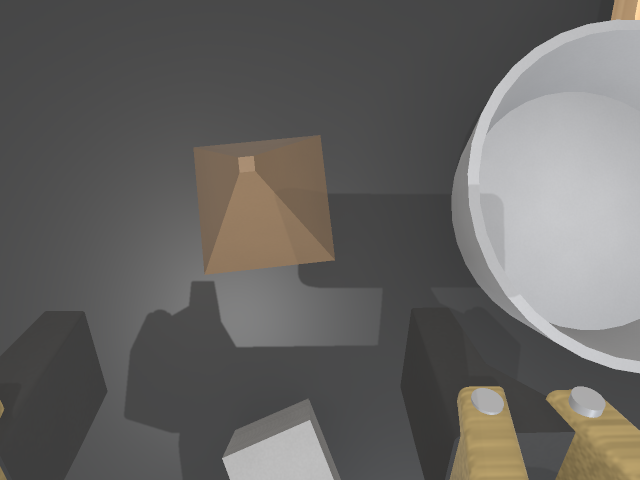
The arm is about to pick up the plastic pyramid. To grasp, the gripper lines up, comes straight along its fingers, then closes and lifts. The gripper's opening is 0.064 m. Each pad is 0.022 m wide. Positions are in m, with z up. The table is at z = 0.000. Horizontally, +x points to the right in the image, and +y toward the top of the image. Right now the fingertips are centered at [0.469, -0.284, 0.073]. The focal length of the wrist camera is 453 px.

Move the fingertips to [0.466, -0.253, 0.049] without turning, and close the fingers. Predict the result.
The fingers miss it, and close on air.

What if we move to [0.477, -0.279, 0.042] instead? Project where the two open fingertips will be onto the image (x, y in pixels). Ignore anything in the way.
[180, 319] and [409, 317]

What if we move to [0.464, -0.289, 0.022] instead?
[152, 347] and [354, 345]

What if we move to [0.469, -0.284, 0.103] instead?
[4, 383] and [450, 376]
